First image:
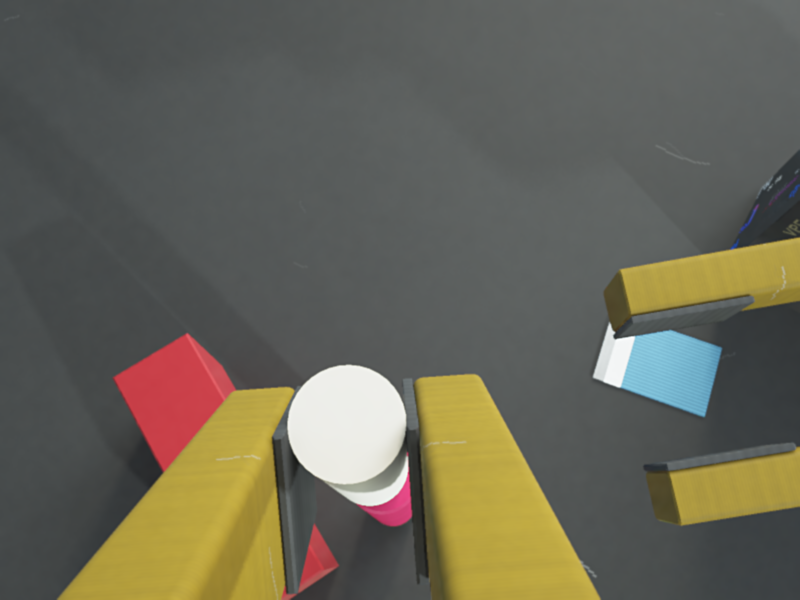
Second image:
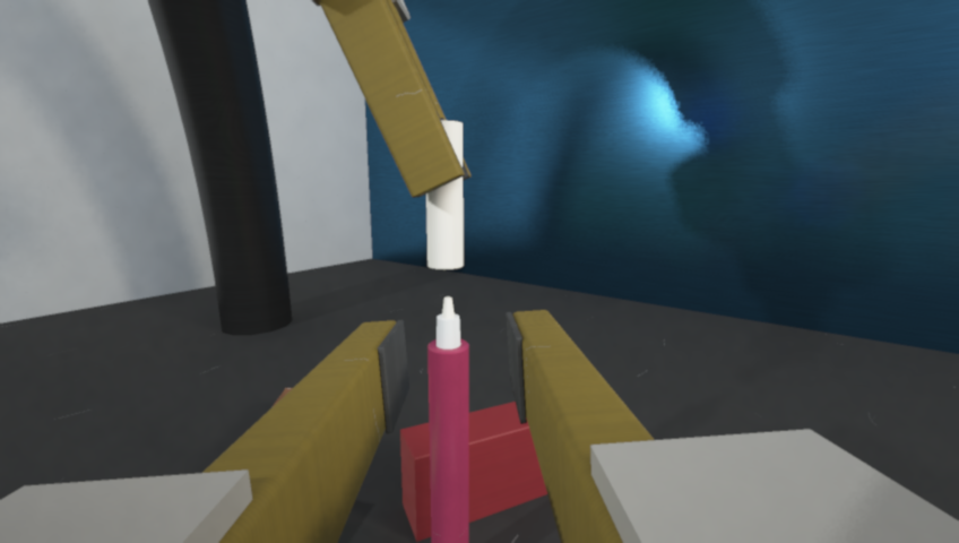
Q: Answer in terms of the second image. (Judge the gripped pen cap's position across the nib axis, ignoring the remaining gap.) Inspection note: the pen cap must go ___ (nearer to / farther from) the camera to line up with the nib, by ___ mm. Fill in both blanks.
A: Nearer to, 1 mm
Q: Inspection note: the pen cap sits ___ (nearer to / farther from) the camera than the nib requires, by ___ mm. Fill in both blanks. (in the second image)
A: Farther from, 1 mm
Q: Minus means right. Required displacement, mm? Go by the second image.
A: -1 mm
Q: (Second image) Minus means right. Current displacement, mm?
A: 1 mm
